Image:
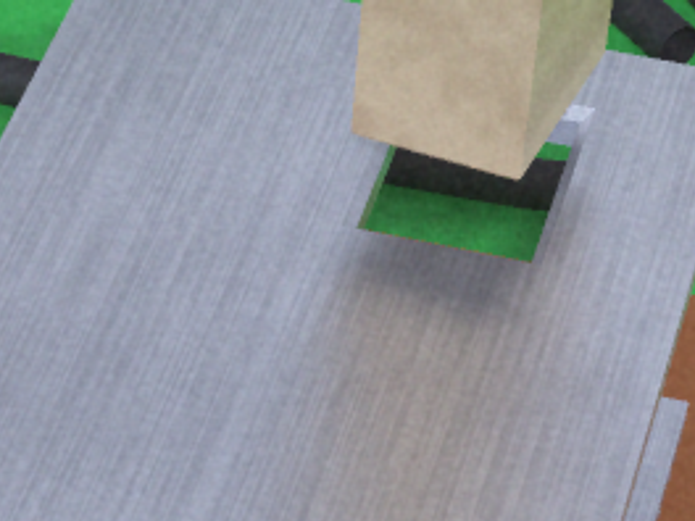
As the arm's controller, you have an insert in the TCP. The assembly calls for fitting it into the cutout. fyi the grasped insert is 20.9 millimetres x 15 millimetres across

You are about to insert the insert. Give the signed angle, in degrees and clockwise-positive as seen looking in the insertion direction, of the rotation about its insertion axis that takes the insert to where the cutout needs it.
-9°

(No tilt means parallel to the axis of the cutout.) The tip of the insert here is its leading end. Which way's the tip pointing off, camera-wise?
Toward the camera.

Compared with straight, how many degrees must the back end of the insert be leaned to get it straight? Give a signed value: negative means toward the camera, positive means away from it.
-2°
